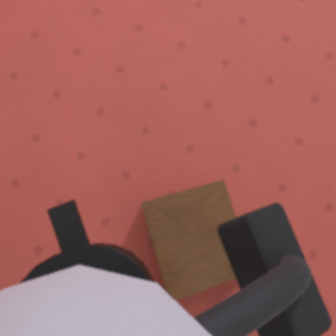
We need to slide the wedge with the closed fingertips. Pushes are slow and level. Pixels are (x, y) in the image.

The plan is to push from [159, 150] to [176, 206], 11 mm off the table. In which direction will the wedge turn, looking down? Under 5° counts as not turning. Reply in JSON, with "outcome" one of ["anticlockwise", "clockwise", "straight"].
{"outcome": "straight"}
